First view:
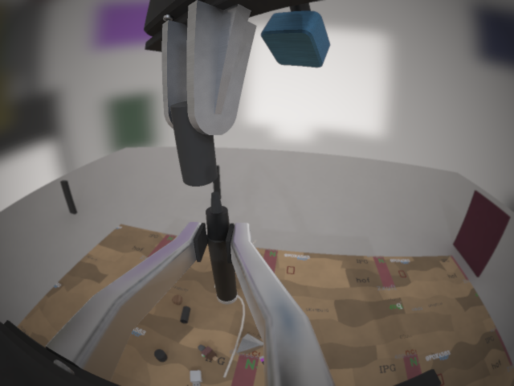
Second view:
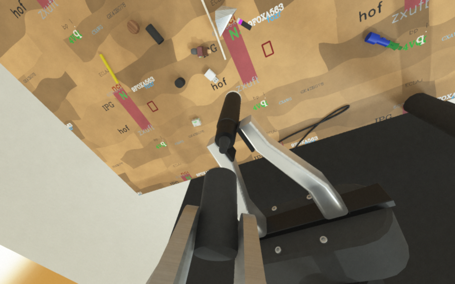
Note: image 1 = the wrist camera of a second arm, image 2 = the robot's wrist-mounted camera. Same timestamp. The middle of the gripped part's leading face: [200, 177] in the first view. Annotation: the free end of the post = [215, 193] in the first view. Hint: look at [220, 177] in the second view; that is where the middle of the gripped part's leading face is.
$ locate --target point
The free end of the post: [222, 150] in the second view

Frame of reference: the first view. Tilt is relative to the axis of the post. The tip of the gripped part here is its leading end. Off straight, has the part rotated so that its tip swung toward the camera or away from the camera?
Away from the camera
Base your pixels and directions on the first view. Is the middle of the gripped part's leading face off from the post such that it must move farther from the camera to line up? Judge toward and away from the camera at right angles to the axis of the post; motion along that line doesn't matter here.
Yes
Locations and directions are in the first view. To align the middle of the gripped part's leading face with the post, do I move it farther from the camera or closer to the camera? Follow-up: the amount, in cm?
0.57 cm farther
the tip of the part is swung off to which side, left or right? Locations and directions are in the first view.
right
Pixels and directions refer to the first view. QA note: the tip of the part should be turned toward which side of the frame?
Left
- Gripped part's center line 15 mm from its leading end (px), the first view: [195, 147]
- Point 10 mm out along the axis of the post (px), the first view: [213, 174]
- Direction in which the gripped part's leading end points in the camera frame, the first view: [0.01, 0.84, 0.54]
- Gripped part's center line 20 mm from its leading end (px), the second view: [218, 215]
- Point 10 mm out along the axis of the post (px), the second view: [220, 163]
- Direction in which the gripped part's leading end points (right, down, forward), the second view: [0.02, -0.65, 0.76]
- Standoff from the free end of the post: 1.11 cm
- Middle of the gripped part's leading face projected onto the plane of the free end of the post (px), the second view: [223, 163]
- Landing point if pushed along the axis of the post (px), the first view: [202, 199]
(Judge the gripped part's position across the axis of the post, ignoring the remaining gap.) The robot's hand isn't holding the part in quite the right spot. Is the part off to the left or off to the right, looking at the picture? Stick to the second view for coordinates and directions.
It's off to the right.
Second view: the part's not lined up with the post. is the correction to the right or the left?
to the left
